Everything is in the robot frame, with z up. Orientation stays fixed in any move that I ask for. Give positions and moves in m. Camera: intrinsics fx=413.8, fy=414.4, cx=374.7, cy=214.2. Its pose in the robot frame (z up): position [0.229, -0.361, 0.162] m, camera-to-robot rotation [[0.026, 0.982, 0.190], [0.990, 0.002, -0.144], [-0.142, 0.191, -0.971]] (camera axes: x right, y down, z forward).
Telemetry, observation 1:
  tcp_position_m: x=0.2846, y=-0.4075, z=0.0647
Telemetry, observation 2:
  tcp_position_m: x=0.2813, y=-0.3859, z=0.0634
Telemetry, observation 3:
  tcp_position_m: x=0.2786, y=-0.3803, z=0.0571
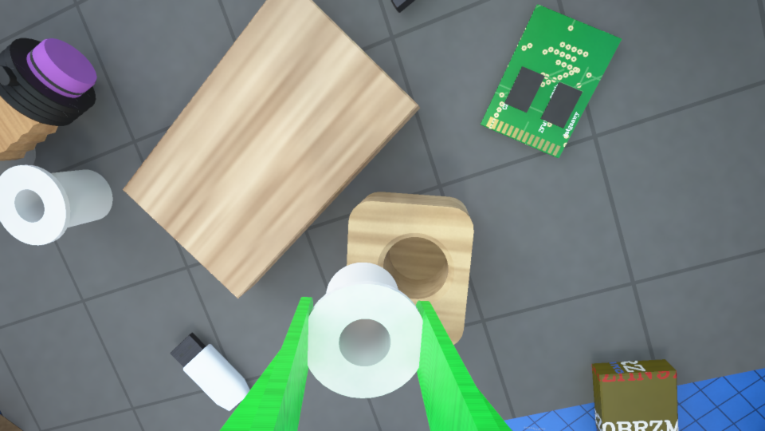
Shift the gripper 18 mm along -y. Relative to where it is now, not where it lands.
x=0.0000, y=-0.0180, z=0.0000

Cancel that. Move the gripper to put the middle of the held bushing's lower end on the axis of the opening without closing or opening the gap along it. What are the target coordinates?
x=0.2759, y=-0.3649, z=0.0571
